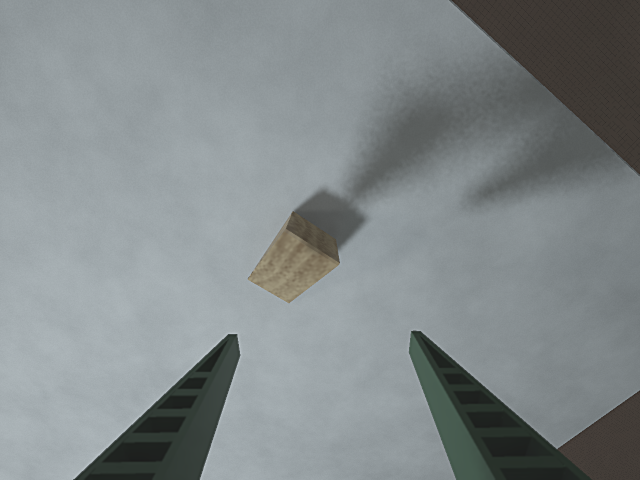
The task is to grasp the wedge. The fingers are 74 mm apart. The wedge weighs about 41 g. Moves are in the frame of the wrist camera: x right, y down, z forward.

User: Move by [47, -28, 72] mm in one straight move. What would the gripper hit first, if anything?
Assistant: The wedge

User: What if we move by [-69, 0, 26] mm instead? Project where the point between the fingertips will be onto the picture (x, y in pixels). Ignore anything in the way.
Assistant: [193, 324]

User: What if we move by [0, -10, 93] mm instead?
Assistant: [322, 284]

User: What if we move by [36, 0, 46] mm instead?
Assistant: [382, 314]

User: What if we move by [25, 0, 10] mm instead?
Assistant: [377, 336]
